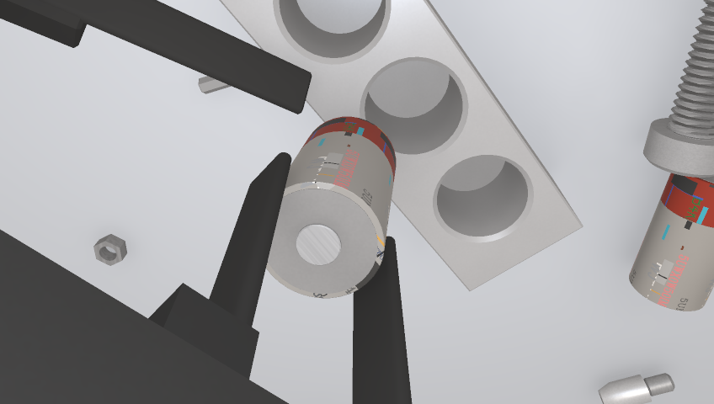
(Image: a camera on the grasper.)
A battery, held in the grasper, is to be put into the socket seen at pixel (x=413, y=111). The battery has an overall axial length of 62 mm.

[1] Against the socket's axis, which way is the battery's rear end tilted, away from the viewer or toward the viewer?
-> toward
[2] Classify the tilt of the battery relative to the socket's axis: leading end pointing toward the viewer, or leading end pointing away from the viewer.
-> away
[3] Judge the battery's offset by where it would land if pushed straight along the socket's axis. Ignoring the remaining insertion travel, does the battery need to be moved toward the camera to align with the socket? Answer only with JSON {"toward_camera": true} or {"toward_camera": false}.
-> {"toward_camera": true}
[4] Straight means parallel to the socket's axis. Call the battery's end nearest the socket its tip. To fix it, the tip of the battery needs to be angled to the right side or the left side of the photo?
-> It needs to be angled to the left side.
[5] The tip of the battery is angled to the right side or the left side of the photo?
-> It is angled to the right side.
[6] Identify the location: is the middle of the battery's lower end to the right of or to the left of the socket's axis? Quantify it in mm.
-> 23.1 mm left
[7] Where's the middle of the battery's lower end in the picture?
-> [349, 162]
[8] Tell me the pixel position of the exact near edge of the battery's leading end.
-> [346, 116]
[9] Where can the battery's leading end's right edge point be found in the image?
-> [396, 161]
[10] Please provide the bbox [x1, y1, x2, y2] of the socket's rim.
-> [364, 62, 463, 156]
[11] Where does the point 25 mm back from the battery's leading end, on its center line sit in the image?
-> [339, 189]
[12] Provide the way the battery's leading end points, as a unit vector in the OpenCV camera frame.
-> [0.11, -0.40, 0.91]
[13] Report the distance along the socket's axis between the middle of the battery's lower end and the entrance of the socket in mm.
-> 7.9 mm
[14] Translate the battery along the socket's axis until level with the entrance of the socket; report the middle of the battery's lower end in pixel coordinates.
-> [350, 153]
